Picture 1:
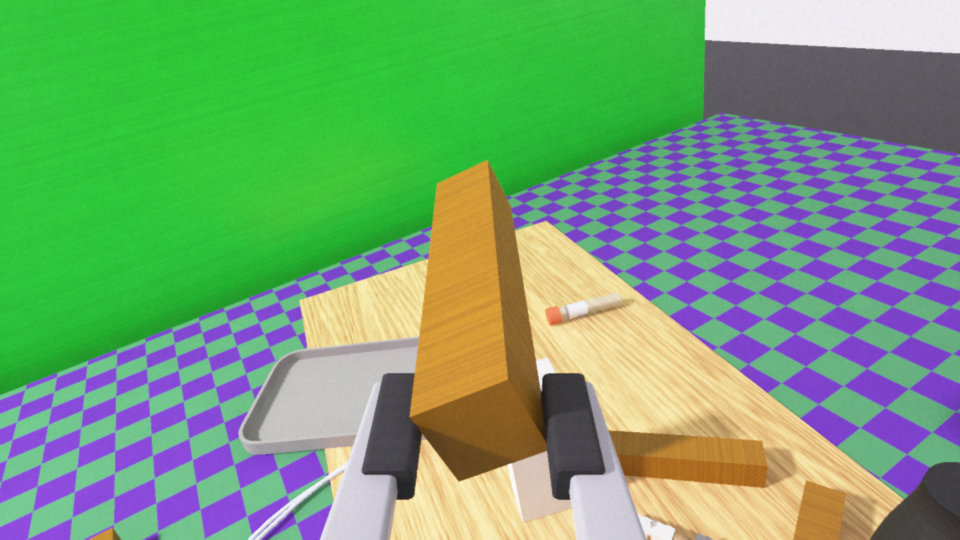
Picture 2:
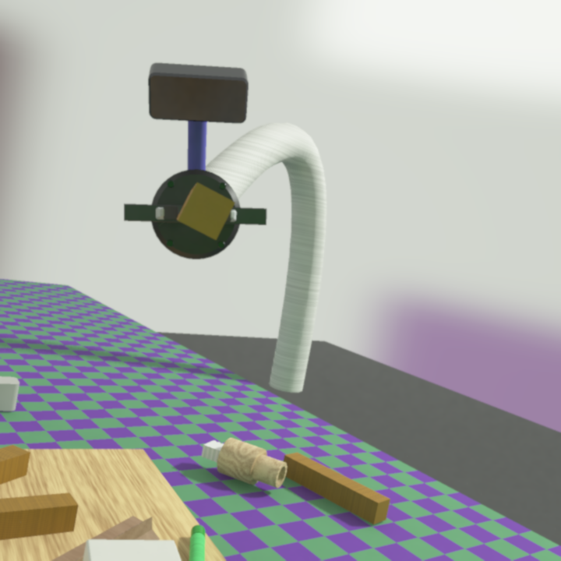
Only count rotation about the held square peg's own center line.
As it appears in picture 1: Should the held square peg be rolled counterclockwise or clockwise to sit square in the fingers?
Clockwise
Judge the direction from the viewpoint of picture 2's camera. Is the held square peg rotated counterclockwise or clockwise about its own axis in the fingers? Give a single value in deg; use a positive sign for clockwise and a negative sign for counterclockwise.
25.7
